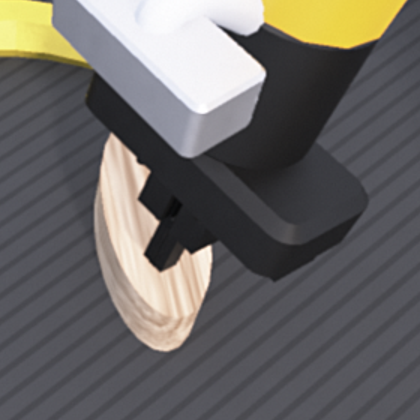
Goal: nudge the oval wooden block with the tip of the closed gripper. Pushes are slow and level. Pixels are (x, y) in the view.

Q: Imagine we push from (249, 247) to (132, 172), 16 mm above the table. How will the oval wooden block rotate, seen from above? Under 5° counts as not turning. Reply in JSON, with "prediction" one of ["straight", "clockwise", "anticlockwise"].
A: {"prediction": "anticlockwise"}
